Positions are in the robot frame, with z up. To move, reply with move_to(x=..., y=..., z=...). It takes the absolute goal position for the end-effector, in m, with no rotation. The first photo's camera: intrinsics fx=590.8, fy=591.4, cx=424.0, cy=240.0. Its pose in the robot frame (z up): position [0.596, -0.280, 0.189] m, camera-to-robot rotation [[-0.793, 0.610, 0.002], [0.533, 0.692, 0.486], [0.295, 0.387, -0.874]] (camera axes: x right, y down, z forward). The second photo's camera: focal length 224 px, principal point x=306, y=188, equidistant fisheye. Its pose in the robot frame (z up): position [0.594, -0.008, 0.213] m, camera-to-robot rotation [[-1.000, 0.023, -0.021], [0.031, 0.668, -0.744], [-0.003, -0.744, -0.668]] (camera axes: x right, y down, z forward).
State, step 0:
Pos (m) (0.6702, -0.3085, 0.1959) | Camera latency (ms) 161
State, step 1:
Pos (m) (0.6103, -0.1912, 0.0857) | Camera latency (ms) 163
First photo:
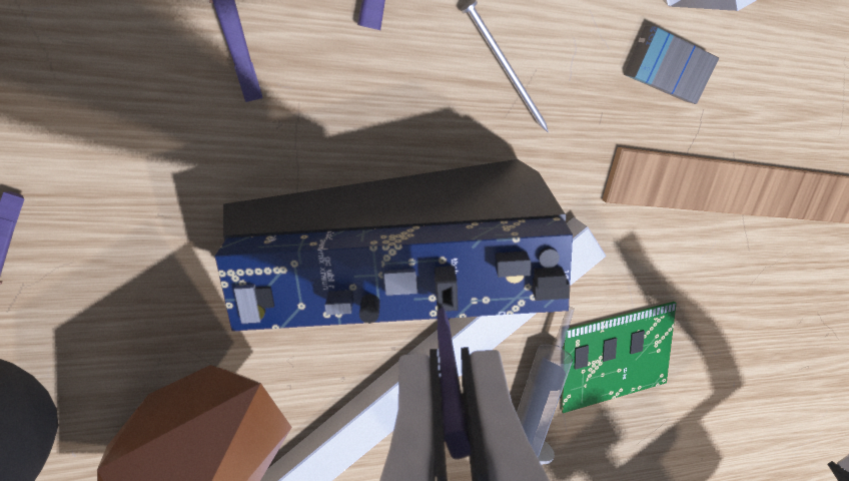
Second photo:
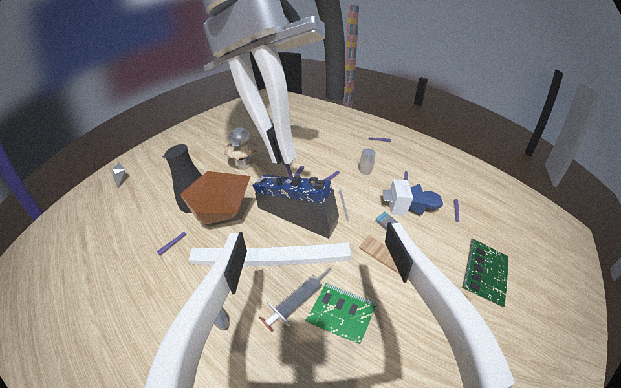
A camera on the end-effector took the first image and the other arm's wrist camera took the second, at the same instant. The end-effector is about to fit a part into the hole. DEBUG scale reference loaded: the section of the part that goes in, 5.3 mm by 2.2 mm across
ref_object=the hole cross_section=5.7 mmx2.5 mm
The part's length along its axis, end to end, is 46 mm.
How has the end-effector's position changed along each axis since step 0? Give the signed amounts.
(-0.0599, 0.1173, -0.1102)
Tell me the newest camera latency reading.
163 ms
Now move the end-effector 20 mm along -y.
move_to(x=0.6103, y=-0.2112, z=0.0857)
